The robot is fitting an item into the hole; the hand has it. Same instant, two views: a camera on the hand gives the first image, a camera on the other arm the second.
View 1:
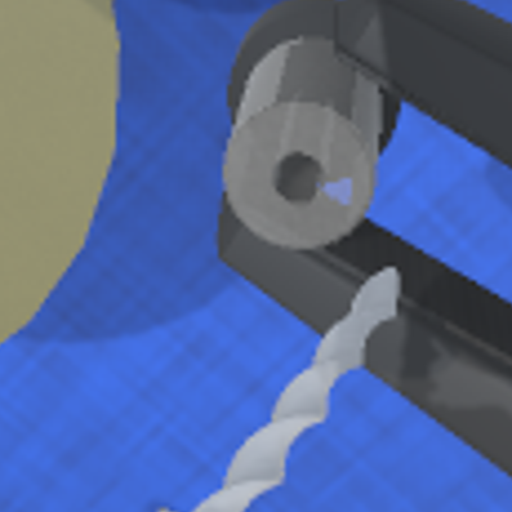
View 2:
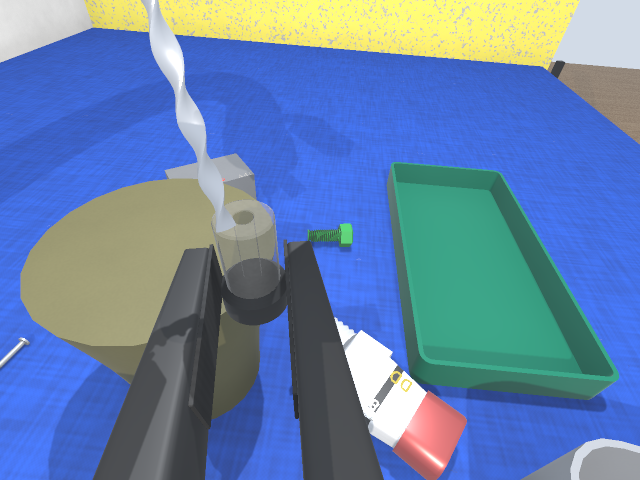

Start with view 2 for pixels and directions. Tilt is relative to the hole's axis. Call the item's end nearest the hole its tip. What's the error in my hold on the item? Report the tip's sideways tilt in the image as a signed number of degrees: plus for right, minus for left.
6°
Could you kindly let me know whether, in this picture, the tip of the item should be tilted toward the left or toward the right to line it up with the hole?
The tip should be tilted toward the left.
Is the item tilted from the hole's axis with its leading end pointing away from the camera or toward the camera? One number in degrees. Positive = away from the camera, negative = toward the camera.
-14
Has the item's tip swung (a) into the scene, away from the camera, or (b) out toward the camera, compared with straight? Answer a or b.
b
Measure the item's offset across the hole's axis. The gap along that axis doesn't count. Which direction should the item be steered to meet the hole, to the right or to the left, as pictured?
It should be steered to the right.
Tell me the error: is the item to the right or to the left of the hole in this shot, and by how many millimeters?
To the left, 2.8 millimeters
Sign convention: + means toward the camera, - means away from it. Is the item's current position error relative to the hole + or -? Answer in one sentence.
The error is +.
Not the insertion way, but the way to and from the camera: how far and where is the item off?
8.2 mm too close to the camera
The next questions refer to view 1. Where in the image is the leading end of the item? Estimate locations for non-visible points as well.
(389, 287)
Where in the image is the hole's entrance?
(299, 179)
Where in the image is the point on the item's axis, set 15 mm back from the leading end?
(319, 384)
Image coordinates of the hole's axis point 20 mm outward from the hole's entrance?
(276, 301)
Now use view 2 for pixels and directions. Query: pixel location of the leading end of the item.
(226, 228)
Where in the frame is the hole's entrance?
(243, 217)
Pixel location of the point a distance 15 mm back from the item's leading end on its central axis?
(189, 119)
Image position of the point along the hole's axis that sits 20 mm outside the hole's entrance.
(222, 98)
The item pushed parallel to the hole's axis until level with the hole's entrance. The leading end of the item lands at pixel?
(231, 253)
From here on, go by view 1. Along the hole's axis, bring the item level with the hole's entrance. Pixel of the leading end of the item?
(391, 257)
